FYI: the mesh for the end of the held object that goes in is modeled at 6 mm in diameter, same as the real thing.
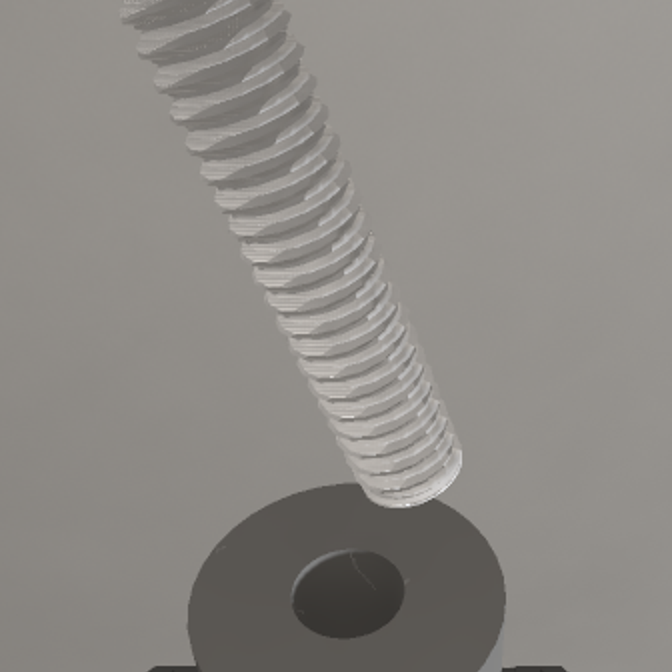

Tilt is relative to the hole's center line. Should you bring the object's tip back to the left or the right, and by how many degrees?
The left, 16.7°

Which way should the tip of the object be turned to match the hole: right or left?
Left

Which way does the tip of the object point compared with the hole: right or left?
Right

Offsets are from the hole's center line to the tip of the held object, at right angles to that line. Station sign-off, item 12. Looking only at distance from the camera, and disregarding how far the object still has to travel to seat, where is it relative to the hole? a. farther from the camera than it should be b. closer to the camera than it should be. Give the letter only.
a

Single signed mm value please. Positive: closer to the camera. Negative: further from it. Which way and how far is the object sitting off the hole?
-2.0

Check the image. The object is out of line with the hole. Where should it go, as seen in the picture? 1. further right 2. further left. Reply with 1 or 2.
2

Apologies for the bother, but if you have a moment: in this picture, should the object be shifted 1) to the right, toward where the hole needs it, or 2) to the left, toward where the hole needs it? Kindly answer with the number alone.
2

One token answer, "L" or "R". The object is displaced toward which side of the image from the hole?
R
